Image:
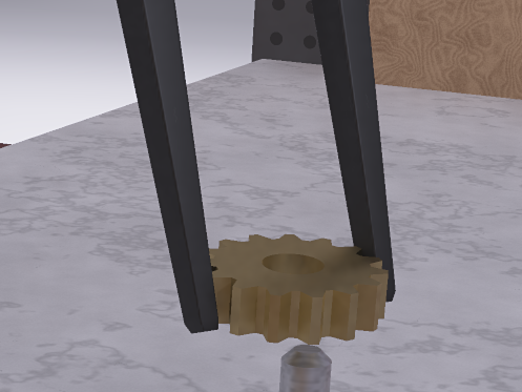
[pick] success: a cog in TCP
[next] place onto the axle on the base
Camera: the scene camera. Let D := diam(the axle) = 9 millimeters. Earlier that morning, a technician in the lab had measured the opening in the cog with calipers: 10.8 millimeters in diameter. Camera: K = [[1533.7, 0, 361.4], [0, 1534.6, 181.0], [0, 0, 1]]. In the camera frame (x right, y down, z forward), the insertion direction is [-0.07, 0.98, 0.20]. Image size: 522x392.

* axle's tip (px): (307, 349)
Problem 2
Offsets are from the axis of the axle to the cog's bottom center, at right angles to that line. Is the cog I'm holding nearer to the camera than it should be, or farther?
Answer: It's nearer than it should be.
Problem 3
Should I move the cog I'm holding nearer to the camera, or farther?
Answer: I should move it farther.
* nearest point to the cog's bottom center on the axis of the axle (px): (310, 302)
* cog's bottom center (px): (289, 308)
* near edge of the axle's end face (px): (307, 353)
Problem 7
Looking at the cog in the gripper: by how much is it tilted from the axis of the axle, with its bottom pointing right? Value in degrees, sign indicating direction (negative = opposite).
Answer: 0
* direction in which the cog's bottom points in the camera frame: [-0.08, 0.96, 0.27]
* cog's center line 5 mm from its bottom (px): (291, 281)
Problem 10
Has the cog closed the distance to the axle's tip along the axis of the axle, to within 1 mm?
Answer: no
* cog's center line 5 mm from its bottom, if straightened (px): (291, 280)
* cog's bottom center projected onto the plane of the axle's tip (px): (286, 355)
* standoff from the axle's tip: 8.5 mm
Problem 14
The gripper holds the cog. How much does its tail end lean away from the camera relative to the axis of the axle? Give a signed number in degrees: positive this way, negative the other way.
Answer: -4
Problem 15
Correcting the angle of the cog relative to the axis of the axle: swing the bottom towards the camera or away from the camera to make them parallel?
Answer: towards
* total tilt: 4 deg
